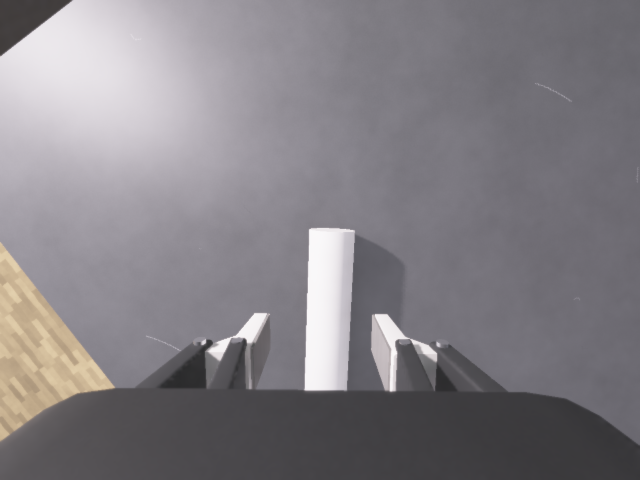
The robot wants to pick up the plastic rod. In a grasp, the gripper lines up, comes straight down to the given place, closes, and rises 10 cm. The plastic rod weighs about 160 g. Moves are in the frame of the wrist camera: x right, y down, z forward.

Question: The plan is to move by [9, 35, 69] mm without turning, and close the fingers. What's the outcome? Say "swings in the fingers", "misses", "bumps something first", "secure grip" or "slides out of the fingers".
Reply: slides out of the fingers

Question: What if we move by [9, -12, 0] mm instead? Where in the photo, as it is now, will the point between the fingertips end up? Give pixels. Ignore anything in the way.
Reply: [337, 309]

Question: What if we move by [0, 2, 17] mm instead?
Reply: [320, 325]
